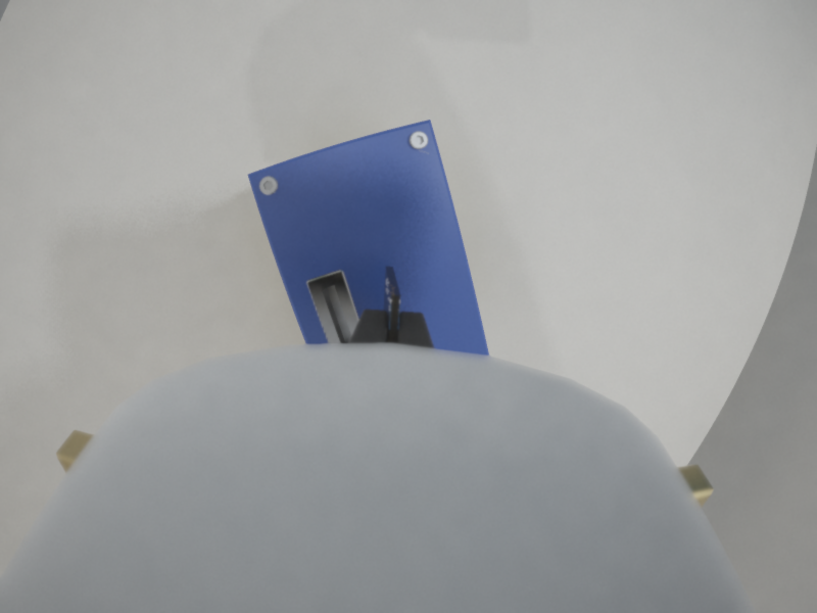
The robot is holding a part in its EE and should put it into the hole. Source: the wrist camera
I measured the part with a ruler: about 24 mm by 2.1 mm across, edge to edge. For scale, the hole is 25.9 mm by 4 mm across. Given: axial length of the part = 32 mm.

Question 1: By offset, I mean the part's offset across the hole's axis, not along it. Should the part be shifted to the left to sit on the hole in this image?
Yes

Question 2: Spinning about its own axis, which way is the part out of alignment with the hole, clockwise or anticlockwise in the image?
It's out clockwise.

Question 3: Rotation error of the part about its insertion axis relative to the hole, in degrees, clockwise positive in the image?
+19

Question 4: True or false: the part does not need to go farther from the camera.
False

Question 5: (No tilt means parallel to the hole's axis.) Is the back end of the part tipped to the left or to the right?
left
